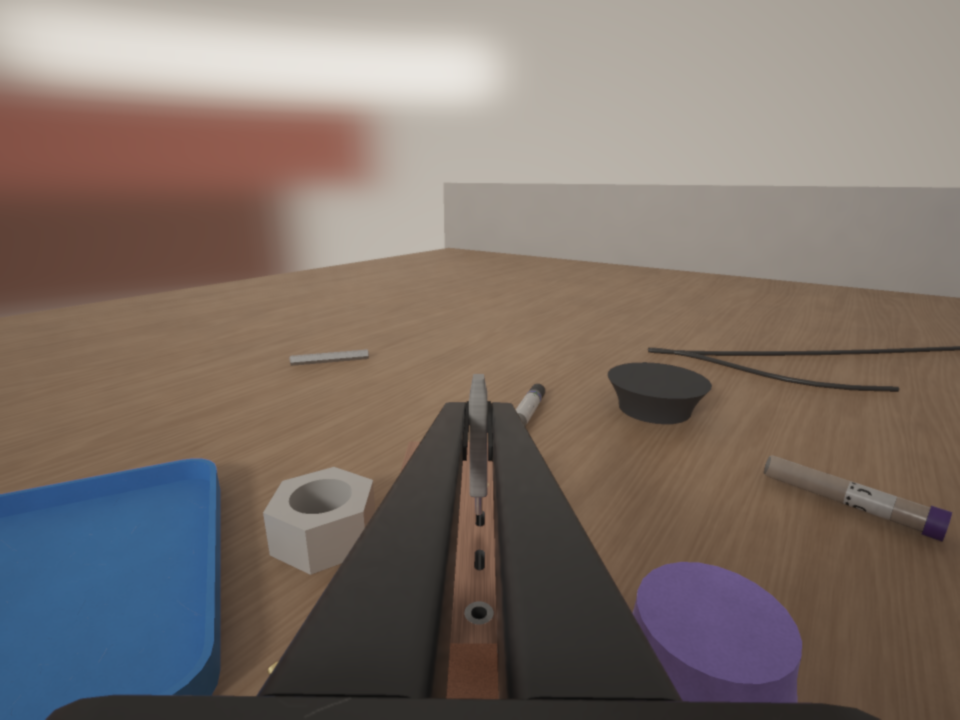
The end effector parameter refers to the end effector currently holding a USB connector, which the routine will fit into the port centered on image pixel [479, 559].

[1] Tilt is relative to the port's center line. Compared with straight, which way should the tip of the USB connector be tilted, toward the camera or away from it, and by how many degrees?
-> Away from the camera, 9°

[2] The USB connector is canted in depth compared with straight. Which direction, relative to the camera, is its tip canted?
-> Toward the camera

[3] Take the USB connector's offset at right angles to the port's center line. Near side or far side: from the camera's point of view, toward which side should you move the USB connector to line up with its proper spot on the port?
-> Near side
